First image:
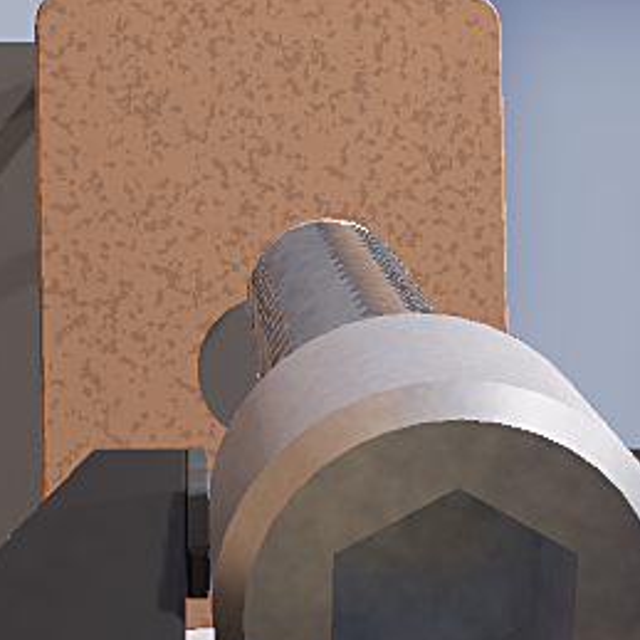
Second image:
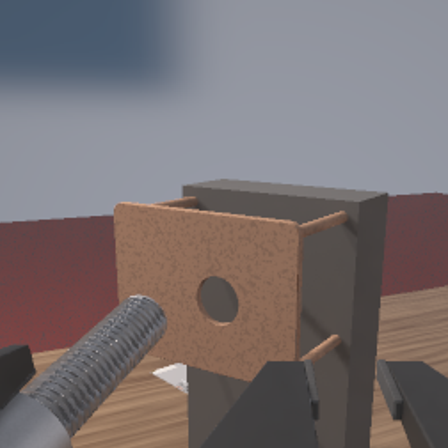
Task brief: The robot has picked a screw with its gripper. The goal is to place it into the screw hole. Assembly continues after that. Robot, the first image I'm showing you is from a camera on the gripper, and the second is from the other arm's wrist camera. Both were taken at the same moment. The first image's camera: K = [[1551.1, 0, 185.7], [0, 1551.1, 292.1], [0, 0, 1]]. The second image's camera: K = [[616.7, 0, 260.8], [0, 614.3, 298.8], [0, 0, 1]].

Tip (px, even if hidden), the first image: (325, 294)
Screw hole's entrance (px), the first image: (269, 369)
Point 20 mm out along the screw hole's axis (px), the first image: (298, 372)
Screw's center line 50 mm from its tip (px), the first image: (372, 415)
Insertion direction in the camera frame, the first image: [-0.14, 0.03, 0.99]
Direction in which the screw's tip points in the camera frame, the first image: [0.00, -0.22, 0.98]
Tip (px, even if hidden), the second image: (144, 317)
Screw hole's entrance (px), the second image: (217, 301)
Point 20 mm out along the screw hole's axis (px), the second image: (187, 314)
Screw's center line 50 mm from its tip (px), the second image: (71, 390)
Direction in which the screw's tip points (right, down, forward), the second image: [0.28, -0.42, 0.87]
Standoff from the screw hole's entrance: 33 mm
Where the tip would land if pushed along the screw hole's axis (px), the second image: (197, 295)
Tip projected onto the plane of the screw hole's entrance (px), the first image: (272, 301)
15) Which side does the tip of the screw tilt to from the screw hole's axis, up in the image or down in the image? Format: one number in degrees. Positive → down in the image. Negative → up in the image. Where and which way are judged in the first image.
-14
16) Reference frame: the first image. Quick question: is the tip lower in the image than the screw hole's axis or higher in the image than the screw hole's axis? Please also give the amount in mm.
Higher, 10 mm
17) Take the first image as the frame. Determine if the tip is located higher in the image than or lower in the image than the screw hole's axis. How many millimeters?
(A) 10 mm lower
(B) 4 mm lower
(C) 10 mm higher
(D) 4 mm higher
C
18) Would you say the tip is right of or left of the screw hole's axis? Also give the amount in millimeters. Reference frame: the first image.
0 mm
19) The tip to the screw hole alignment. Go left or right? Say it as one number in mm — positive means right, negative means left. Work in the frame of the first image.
0
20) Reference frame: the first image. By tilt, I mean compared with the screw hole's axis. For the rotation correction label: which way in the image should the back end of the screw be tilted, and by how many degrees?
Right, 8°
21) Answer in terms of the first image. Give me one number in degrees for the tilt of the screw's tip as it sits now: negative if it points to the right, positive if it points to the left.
-8°
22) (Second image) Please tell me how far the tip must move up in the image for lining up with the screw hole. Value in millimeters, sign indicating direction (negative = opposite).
-5
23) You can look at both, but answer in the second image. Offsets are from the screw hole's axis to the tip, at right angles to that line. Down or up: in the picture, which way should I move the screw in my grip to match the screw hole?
down
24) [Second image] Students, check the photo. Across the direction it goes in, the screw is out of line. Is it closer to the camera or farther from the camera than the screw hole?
Farther
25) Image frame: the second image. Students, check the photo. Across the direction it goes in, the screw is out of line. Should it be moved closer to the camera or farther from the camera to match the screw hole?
Closer
